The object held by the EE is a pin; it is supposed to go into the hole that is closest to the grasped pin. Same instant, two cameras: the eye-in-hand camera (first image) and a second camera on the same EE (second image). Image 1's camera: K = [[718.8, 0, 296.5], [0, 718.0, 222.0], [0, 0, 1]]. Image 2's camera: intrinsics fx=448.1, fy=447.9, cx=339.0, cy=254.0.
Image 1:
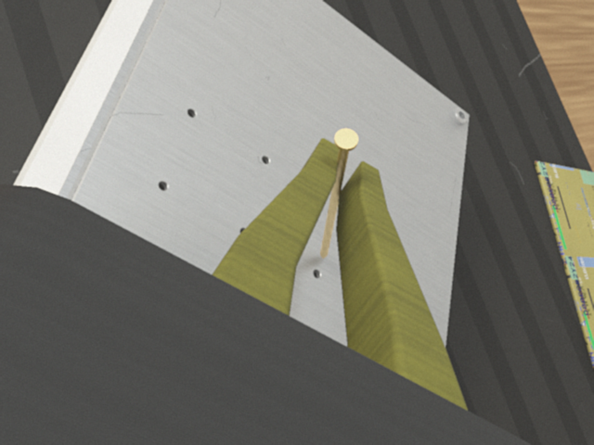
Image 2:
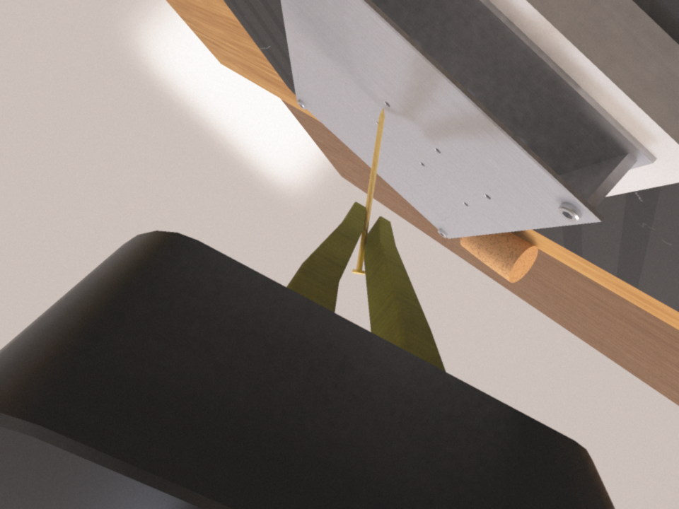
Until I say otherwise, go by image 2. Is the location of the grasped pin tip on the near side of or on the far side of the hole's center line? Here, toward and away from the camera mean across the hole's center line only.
far side

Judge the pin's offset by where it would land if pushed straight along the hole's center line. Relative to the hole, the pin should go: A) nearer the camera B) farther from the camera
A

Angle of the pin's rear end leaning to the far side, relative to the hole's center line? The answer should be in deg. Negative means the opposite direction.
-13

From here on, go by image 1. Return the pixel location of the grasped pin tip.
(323, 258)

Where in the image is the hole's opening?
(317, 273)

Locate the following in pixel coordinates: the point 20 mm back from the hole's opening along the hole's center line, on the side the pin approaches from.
(368, 249)

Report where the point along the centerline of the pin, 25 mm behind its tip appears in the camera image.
(331, 215)

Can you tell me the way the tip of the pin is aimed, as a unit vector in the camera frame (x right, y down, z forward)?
[-0.04, 0.43, 0.90]

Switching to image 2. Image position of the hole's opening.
(387, 104)

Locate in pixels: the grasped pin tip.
(383, 108)

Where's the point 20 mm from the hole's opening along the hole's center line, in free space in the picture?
(347, 148)

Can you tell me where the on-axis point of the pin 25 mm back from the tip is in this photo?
(372, 177)

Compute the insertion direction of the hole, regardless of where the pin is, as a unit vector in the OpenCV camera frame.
[0.67, -0.74, 0.02]

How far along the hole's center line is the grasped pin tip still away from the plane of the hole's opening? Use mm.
0 mm

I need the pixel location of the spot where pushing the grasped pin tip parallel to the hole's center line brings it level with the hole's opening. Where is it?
(383, 107)

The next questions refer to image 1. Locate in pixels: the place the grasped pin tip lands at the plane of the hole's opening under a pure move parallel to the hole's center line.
(322, 258)

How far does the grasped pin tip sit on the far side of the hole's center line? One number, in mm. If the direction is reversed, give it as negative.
4

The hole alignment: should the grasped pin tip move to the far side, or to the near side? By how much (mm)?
near side, 4 mm
